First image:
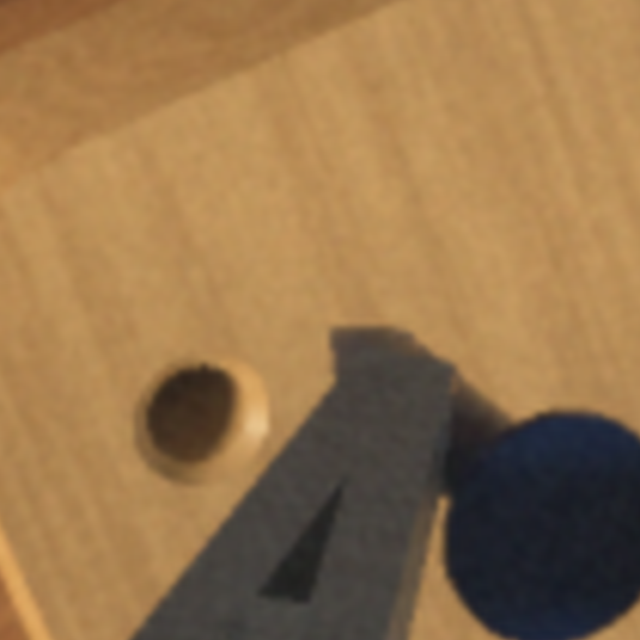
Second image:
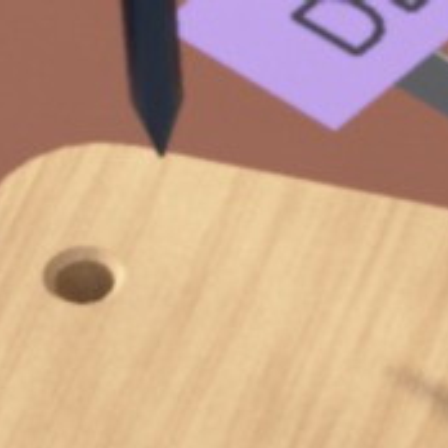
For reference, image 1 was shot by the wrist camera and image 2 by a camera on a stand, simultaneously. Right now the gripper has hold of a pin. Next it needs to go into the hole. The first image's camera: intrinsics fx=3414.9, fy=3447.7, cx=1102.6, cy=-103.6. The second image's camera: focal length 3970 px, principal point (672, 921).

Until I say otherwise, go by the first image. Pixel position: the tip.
(335, 333)

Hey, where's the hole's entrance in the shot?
(201, 419)

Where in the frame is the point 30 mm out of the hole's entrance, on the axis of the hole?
(354, 598)

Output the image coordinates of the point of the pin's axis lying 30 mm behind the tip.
(536, 508)

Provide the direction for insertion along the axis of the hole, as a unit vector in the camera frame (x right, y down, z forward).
[-0.48, -0.17, 0.86]

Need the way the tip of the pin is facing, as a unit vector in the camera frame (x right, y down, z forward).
[-0.51, -0.17, 0.84]

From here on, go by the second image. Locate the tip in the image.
(161, 155)

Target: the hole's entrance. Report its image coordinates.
(83, 274)

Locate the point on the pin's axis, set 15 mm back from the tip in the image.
(151, 37)

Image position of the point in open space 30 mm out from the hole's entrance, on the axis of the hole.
(50, 40)

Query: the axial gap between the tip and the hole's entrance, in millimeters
12.1 mm

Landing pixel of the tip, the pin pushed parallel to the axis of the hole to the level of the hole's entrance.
(172, 245)

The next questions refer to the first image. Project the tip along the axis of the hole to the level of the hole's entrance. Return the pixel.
(275, 275)

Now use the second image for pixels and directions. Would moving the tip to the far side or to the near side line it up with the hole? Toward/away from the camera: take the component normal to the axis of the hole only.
near side

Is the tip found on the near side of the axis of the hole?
no

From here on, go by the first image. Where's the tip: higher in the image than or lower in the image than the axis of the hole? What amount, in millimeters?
higher, 7.8 mm

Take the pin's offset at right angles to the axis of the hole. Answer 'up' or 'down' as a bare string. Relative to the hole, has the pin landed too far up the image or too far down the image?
up
